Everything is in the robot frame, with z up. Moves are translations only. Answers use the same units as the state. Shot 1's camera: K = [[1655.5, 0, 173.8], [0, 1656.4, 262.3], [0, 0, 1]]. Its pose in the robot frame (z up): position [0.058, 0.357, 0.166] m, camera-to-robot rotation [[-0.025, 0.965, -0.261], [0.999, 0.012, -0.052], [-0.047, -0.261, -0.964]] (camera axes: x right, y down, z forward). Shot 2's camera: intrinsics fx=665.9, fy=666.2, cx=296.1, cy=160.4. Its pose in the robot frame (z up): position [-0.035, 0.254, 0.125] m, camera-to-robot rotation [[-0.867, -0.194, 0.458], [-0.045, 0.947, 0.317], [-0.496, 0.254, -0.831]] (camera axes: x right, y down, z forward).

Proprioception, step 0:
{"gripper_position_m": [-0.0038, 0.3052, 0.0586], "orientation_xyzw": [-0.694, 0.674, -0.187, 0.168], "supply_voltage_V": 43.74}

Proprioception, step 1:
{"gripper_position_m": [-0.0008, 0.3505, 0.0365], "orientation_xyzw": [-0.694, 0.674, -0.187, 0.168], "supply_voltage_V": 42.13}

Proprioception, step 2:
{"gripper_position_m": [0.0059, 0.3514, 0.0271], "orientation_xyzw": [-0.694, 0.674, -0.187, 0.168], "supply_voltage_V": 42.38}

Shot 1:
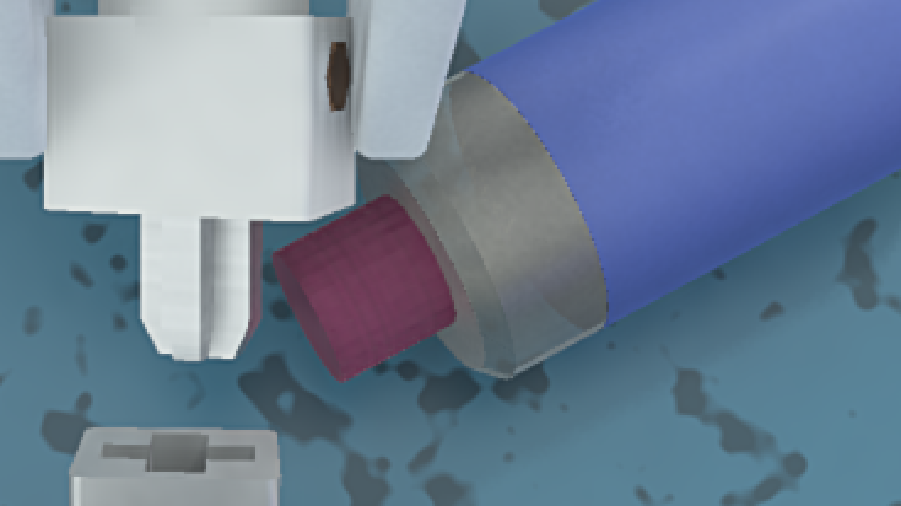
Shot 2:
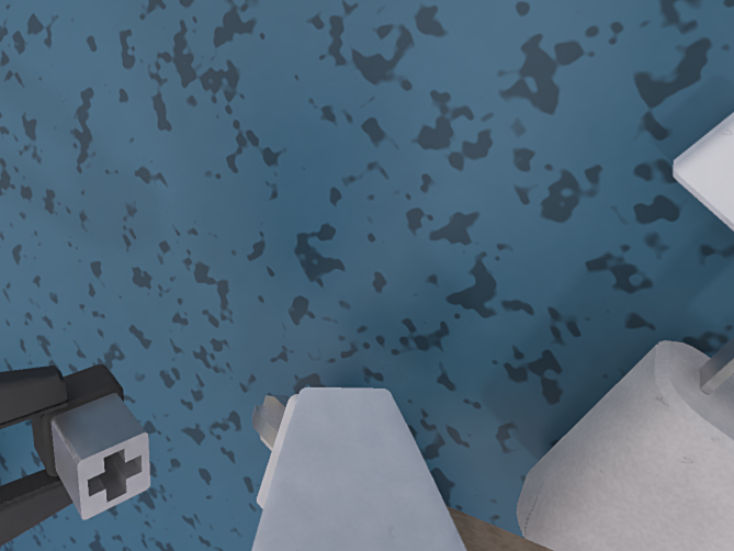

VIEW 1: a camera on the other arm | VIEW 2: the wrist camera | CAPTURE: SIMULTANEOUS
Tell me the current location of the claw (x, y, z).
[0.0059, 0.3514, 0.0271]

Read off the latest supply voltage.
42.38 V
